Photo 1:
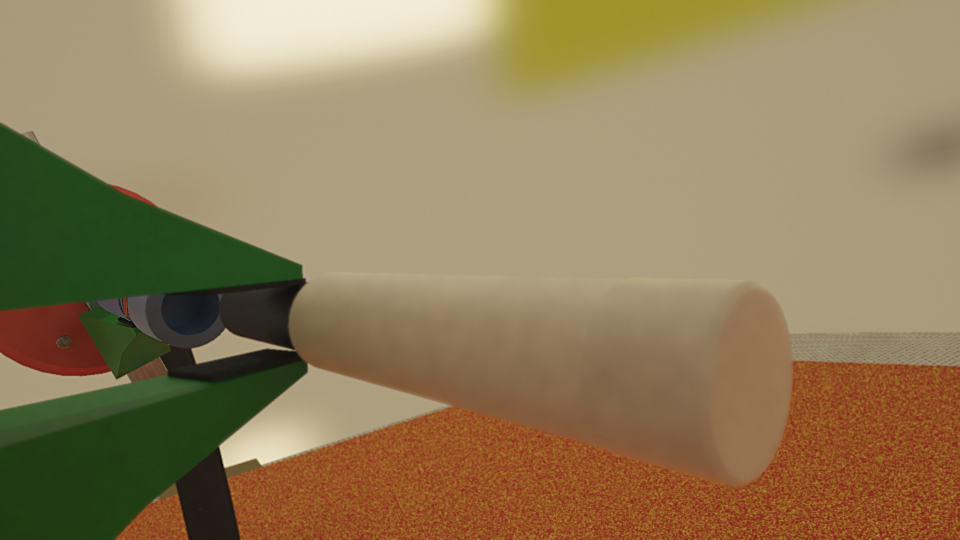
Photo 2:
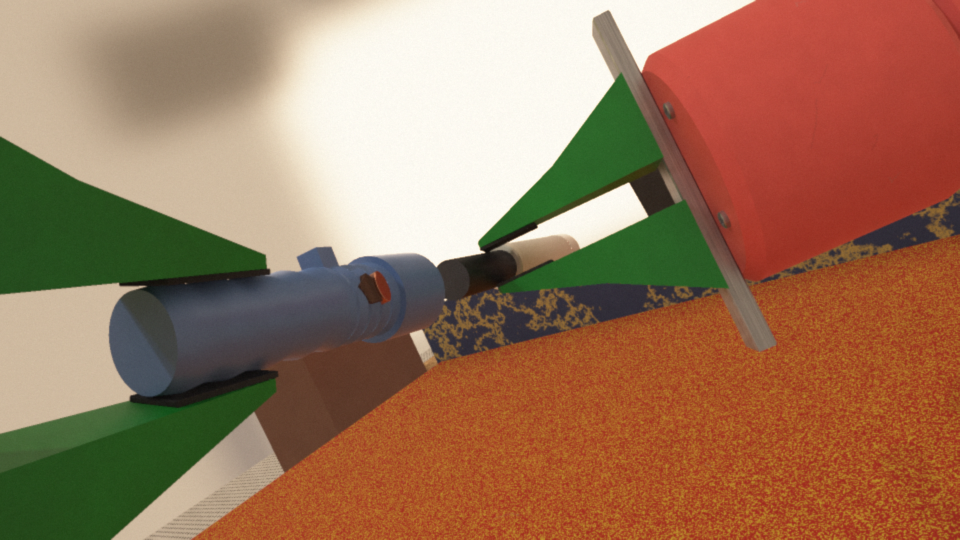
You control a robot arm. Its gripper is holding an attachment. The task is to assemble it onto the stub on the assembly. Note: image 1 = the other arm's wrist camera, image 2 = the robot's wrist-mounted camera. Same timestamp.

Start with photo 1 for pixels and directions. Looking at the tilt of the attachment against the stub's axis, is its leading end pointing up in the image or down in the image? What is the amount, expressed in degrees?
Down, 2°

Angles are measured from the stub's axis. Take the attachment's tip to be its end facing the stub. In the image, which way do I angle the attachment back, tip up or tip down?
Tip up

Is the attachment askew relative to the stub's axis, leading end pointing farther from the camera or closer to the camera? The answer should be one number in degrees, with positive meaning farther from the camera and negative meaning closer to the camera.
1

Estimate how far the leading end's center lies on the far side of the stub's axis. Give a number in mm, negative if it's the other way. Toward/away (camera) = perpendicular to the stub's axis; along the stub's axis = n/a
-2.9

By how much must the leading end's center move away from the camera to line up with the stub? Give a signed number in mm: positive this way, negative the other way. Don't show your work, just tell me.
2.9

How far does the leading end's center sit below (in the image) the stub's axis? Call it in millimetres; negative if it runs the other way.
1.9

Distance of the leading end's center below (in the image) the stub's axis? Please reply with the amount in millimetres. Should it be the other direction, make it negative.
1.9
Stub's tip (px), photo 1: [249, 308]
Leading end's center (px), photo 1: [191, 307]
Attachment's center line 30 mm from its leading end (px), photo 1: [156, 297]
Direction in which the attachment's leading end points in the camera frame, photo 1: [0.68, 0.05, -0.73]
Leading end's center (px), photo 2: [411, 291]
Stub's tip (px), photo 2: [451, 280]
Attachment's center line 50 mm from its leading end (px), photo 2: [253, 322]
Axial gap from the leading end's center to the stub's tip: 26.7 mm
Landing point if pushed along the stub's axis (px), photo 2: [461, 278]
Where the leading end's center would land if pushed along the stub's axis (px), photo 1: [233, 315]
